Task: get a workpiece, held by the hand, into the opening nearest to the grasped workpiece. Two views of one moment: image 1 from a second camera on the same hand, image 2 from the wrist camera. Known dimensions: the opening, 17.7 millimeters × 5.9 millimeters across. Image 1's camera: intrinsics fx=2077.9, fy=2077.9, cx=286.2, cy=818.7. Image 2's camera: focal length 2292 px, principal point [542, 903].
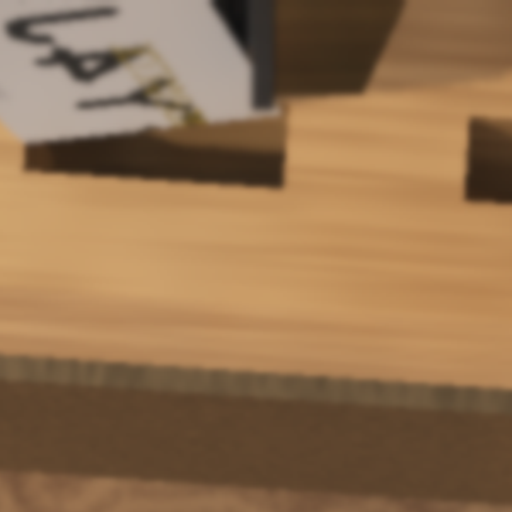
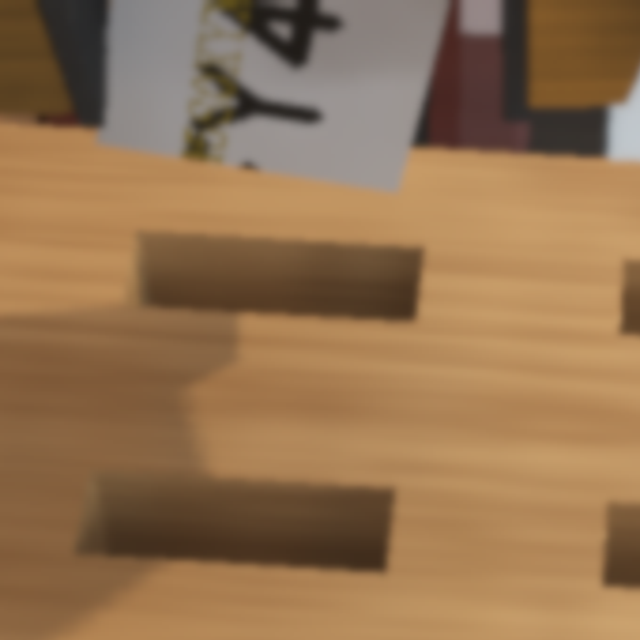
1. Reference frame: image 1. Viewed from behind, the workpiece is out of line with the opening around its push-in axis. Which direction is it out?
Counterclockwise
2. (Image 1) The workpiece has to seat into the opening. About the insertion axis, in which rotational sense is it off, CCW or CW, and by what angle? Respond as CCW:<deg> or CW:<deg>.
CCW:5
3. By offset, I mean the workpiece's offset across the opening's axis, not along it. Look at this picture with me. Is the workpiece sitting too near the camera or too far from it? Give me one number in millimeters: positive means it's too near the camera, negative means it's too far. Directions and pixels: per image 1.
+0.9 mm
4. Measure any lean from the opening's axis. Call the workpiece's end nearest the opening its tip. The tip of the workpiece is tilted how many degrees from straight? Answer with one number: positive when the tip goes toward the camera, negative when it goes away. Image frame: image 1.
+3°
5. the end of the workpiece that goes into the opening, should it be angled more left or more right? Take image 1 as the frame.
left
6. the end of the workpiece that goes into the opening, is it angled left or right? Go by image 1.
right
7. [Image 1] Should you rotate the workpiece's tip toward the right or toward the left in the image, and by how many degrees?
Toward the left, 13°
